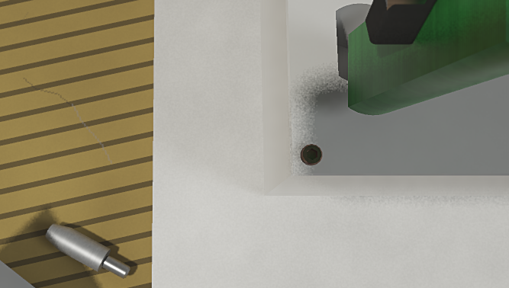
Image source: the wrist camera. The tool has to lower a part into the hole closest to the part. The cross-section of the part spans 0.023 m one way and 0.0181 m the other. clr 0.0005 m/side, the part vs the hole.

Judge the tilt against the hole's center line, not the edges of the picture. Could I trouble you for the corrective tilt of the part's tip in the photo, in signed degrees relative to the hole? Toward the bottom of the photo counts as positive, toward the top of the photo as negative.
+8°

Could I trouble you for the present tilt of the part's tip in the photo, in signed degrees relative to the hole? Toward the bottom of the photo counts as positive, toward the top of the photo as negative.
-8°

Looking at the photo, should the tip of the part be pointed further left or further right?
It should be pointed further right.

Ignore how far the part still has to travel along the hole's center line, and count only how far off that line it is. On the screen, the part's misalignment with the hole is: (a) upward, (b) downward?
(b) downward

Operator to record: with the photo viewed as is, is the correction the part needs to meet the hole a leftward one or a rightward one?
Rightward

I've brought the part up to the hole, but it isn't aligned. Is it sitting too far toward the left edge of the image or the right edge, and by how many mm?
The left edge, 1.3 mm
